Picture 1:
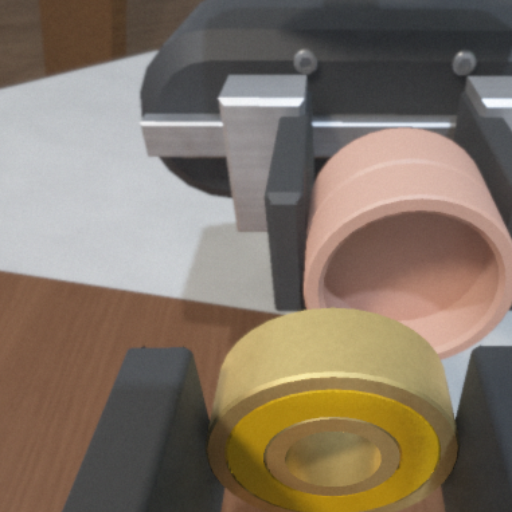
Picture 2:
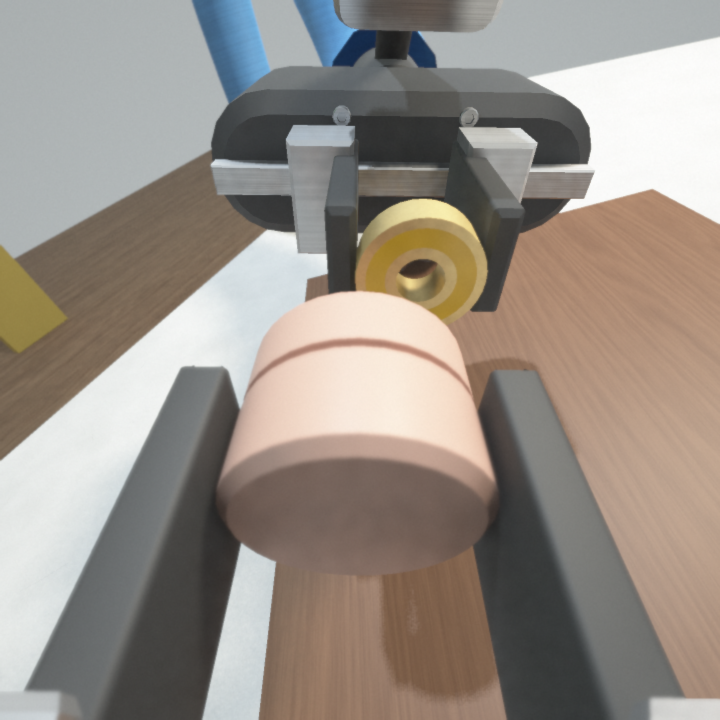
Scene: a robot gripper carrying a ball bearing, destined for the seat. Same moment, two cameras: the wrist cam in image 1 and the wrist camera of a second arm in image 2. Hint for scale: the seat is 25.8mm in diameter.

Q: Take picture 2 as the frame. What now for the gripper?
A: Shift the ball bearing 12 mm to the left and 2 mm further from the camera. Then slide it straight in.
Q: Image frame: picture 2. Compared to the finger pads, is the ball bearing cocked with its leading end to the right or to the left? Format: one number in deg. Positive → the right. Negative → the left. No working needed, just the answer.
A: 0.0
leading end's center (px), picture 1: (333, 394)
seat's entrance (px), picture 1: (411, 293)
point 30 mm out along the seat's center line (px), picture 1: (443, 471)
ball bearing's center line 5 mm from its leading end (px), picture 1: (333, 430)
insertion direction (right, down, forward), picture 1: [-0.02, -0.66, 0.75]
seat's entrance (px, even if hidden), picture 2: (359, 376)
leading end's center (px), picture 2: (420, 281)
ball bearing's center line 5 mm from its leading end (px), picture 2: (418, 267)
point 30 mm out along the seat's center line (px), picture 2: (360, 274)
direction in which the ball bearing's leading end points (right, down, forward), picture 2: [-0.01, 0.68, -0.73]
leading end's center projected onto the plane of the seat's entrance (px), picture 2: (436, 361)
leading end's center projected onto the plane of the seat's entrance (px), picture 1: (332, 274)
